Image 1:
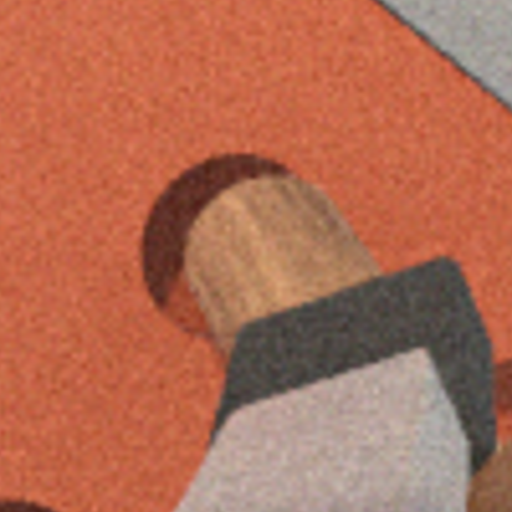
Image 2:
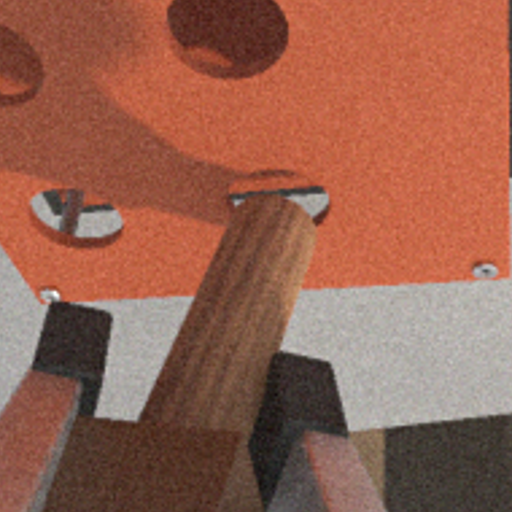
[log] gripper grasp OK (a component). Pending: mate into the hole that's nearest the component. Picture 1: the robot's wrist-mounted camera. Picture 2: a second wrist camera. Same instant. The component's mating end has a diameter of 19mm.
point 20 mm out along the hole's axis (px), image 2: (271, 278)

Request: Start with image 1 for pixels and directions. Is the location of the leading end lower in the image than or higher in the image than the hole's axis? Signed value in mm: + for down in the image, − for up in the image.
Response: -0.9
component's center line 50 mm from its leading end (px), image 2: (205, 400)
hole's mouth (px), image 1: (234, 248)

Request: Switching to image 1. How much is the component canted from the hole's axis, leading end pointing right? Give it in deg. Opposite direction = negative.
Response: +3

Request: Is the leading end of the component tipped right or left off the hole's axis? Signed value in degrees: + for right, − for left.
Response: +3
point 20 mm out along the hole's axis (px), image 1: (296, 289)
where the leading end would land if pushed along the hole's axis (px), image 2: (275, 209)

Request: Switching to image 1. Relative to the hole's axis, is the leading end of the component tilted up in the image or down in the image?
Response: up
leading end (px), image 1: (265, 250)
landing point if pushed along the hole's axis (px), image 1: (248, 239)

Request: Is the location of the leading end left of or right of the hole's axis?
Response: right

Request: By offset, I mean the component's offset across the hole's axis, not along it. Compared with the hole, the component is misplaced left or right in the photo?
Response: Right
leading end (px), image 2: (273, 229)
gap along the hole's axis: 5.7 mm
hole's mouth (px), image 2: (277, 204)
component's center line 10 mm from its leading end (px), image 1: (292, 294)

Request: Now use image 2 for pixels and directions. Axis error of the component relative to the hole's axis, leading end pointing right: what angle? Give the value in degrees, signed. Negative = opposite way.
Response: +11
